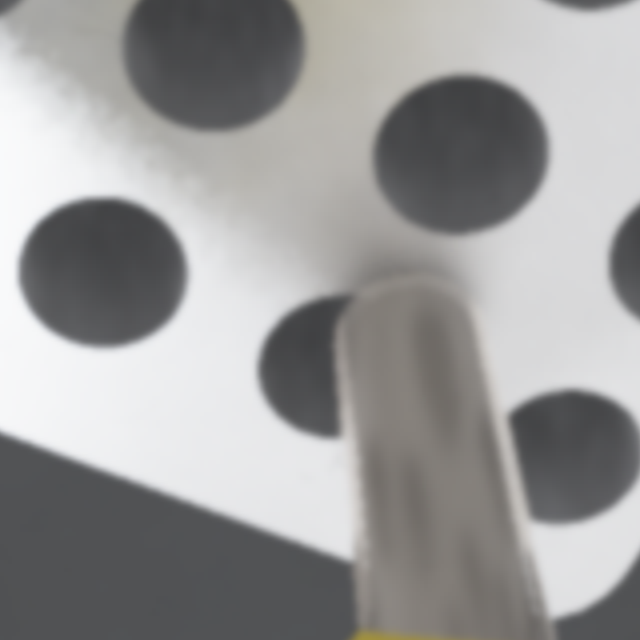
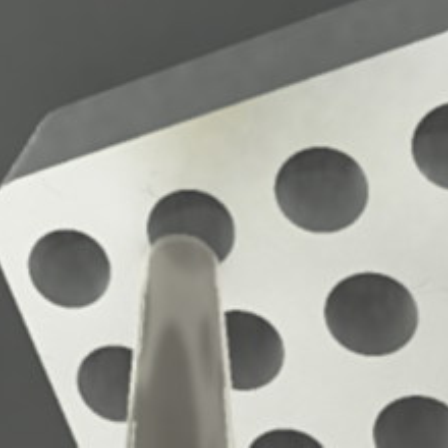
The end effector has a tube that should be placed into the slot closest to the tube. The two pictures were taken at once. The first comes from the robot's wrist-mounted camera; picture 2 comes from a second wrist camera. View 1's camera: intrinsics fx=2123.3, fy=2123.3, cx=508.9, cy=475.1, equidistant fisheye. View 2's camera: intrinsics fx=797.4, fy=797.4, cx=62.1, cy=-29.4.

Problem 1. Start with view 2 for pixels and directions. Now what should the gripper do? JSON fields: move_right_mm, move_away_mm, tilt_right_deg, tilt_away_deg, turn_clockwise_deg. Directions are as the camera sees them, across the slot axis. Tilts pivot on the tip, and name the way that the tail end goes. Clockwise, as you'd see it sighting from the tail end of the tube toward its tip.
{"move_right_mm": 1.7, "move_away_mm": -8.5, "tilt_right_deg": -2, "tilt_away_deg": -1, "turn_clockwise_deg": 0}
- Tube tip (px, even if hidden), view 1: (410, 337)
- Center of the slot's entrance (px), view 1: (341, 368)
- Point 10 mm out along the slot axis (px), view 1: (345, 416)
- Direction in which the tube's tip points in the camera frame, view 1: [-0.11, -0.52, 0.85]
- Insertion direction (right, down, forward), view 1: [-0.11, -0.55, 0.83]
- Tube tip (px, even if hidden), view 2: (180, 268)
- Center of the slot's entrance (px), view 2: (190, 231)
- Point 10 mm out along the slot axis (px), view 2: (189, 253)
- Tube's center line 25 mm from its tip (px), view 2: (180, 338)
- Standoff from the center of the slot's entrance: 0.4 mm
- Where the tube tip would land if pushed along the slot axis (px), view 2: (180, 267)
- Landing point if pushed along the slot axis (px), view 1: (410, 335)
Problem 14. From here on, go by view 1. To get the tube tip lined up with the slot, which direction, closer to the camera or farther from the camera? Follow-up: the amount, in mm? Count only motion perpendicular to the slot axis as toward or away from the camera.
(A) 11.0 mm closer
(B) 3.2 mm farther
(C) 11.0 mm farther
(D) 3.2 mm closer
B
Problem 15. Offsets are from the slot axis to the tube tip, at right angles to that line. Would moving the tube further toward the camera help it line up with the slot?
No
